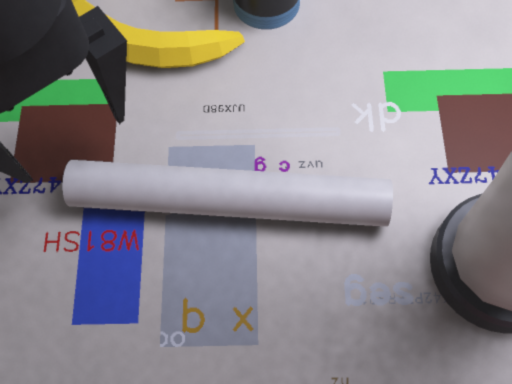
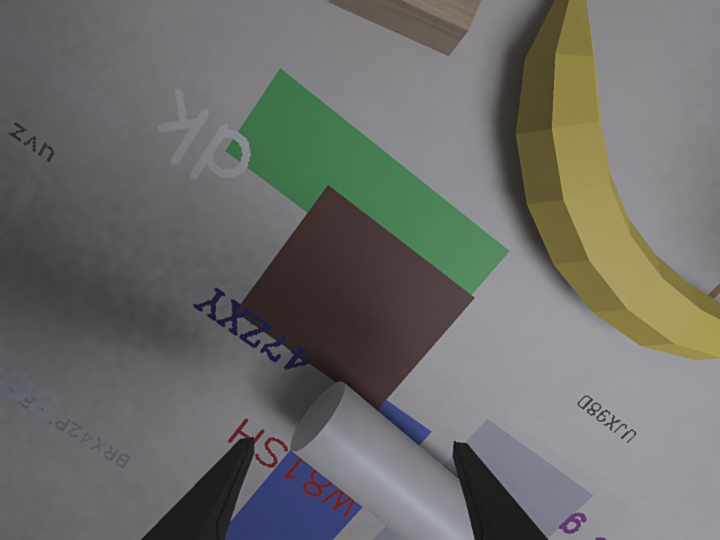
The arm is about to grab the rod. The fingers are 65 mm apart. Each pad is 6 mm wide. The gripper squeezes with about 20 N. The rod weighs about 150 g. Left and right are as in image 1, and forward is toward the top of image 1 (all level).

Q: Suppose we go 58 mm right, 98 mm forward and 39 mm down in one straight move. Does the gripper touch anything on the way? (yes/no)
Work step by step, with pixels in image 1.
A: Path of the gripper's tip: (74, 148) to (179, 57)
Height above the table: 42 mm to 2 mm
After 78 mm, a finger hits the banana at (185, 57).
Answer: yes
